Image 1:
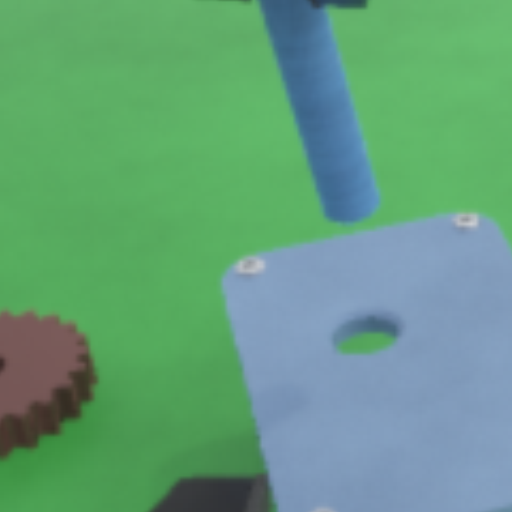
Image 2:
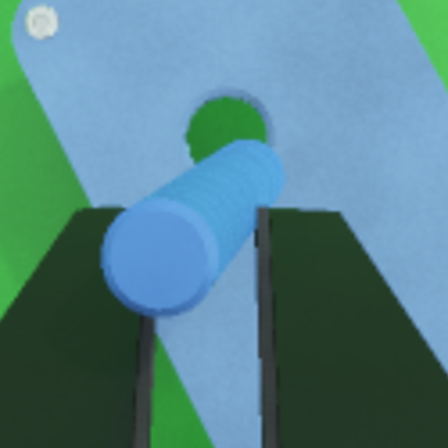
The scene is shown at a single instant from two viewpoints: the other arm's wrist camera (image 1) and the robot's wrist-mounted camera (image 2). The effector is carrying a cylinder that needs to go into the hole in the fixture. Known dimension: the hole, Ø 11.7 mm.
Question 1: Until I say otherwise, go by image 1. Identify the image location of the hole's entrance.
(364, 331)
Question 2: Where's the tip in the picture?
(352, 208)
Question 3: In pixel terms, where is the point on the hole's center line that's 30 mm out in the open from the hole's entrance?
(341, 179)
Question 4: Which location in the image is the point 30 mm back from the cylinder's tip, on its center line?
(304, 47)
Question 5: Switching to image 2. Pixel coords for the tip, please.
(248, 176)
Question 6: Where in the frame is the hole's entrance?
(225, 135)
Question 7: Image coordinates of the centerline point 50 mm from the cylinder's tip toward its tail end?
(196, 224)
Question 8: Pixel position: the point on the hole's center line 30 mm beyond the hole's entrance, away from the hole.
(217, 120)
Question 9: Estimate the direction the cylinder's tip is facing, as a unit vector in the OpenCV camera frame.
[0.13, 0.03, 0.99]
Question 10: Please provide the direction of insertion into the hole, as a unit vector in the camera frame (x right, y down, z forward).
[0.05, 0.16, 0.99]
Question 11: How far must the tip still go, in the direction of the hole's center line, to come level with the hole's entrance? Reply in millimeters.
29 mm
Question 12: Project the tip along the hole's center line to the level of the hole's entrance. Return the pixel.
(252, 183)
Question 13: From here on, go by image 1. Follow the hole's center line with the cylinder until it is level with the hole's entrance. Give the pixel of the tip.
(374, 355)
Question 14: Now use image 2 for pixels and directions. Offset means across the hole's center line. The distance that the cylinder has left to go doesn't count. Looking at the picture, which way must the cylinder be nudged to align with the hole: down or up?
Up
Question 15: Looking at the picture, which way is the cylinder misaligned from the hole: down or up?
Down
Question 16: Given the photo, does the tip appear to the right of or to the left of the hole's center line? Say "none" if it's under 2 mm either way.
Right
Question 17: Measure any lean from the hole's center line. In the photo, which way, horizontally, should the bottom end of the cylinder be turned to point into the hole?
Left
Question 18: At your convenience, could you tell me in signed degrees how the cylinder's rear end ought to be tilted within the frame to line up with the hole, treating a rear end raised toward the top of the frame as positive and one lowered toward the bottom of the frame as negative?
+7°
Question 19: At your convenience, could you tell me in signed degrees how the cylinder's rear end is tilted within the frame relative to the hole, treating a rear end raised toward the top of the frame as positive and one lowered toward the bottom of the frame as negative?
-7°
